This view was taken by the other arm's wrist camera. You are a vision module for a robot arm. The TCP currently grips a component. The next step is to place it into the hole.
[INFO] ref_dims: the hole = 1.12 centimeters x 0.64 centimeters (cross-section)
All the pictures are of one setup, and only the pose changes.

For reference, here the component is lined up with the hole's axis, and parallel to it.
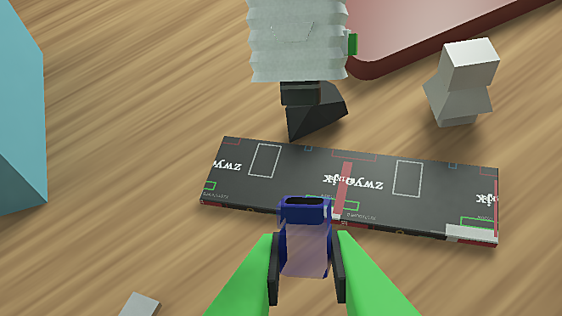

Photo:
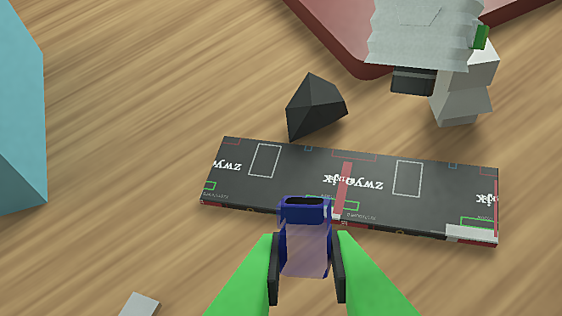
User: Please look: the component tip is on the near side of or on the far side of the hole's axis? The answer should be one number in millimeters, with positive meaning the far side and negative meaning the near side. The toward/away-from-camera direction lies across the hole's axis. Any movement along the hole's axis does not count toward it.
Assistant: -0.1
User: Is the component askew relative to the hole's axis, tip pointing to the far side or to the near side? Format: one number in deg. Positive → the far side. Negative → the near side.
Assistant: -1
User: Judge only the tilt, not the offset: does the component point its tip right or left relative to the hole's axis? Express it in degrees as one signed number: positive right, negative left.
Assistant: -8

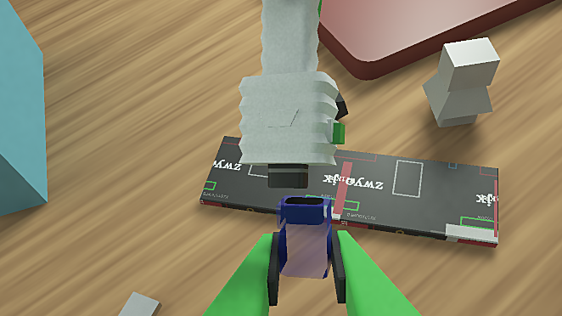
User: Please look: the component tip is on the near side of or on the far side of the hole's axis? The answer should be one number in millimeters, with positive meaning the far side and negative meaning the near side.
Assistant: -9.3
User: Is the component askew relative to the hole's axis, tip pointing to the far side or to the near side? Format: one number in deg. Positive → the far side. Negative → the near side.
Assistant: -16
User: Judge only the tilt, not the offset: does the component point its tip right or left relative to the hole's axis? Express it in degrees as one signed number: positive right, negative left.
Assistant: -3

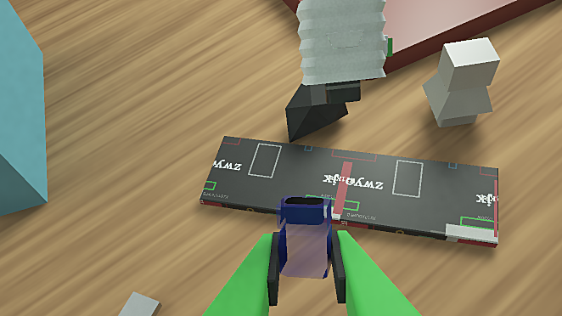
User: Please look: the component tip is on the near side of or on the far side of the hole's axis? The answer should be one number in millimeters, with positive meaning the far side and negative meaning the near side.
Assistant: +18.8
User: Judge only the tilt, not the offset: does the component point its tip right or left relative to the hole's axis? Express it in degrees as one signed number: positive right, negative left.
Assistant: +3

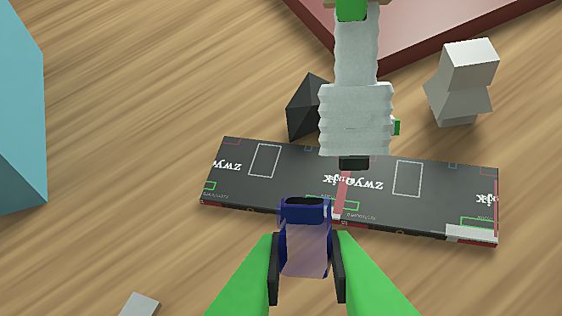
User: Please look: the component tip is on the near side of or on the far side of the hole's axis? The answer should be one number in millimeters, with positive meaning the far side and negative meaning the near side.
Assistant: +28.7
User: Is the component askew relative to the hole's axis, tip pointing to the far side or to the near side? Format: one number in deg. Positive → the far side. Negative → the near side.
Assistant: 0
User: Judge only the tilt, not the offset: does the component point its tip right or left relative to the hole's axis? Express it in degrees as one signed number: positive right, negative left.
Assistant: 0

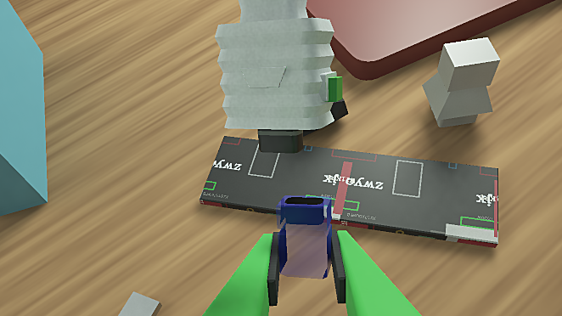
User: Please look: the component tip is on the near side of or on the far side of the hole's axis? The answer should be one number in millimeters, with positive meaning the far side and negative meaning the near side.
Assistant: -15.9
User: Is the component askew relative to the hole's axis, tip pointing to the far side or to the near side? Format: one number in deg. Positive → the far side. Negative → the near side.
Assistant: 0
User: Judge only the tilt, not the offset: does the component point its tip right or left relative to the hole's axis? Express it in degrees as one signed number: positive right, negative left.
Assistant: 0

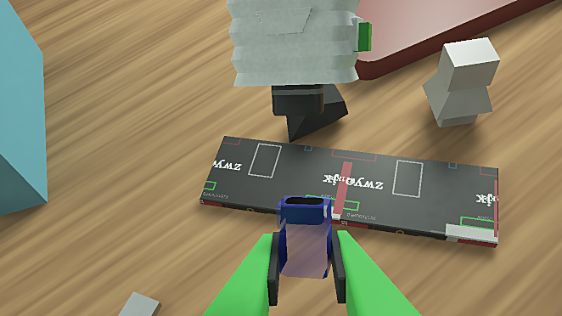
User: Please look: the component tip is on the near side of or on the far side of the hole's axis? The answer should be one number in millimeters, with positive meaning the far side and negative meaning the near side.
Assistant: -26.4
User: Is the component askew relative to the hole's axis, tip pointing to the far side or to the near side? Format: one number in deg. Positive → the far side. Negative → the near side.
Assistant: 0
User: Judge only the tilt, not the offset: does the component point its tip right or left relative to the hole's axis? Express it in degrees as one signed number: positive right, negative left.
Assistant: 0

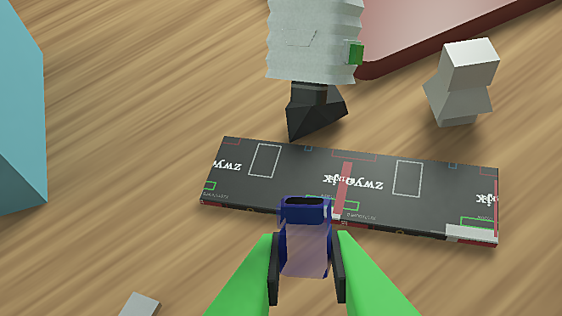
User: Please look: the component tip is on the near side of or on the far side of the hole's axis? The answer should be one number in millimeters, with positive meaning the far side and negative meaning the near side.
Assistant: +11.9
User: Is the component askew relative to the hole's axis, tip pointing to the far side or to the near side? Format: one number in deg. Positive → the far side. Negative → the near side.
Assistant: 0
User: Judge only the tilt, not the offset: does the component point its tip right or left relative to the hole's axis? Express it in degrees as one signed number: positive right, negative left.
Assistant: -6
